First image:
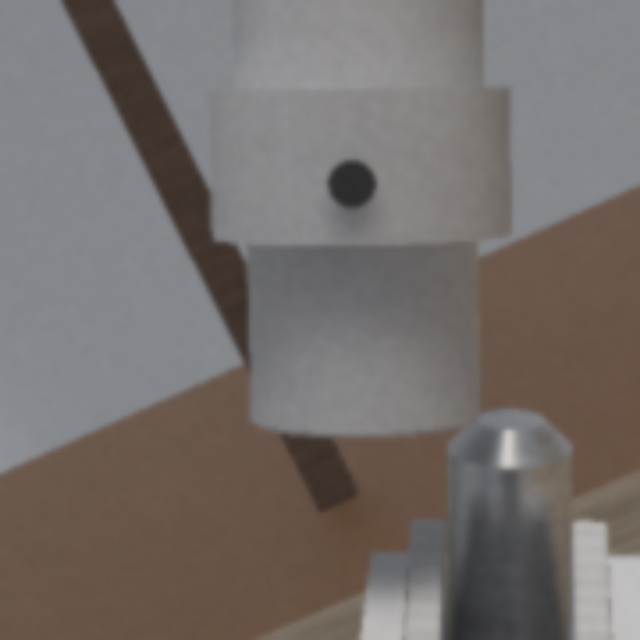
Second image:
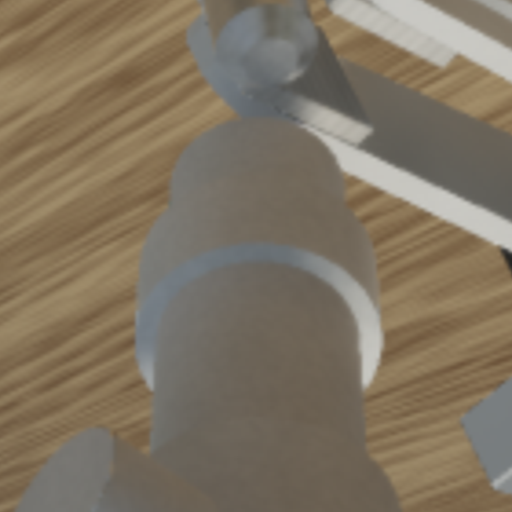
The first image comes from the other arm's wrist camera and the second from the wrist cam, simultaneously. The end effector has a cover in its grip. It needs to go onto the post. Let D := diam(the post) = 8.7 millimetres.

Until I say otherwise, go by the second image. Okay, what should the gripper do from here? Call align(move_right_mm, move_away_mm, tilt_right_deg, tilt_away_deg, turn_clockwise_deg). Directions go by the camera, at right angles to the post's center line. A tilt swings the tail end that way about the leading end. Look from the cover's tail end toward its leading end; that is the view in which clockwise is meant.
align(3.6, -11.4, 7, 8, 0)
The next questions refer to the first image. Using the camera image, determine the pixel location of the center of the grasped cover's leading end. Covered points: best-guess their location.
(366, 421)
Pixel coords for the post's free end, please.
(510, 420)
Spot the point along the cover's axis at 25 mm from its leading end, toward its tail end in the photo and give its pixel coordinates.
(359, 40)
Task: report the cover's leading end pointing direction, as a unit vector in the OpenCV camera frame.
[0.01, 0.99, 0.13]
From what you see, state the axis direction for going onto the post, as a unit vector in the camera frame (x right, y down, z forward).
[-0.01, 0.95, 0.31]
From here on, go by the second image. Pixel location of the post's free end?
(270, 61)
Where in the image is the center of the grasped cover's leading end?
(257, 189)
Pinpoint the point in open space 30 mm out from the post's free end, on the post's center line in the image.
(331, 302)
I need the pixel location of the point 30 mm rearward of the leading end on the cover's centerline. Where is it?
(258, 409)
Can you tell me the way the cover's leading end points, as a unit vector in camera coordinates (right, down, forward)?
[0.02, -0.63, 0.77]
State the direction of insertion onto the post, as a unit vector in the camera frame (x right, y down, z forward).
[-0.13, -0.70, 0.70]
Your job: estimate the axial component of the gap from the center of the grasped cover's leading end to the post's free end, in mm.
2.2 mm
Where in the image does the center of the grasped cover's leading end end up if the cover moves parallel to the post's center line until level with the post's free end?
(253, 173)
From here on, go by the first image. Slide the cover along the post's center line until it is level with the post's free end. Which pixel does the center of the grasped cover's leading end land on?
(366, 452)
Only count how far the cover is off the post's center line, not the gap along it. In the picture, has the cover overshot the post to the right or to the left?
It has overshot to the left.
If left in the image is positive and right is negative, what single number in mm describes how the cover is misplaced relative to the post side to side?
+9.8 mm
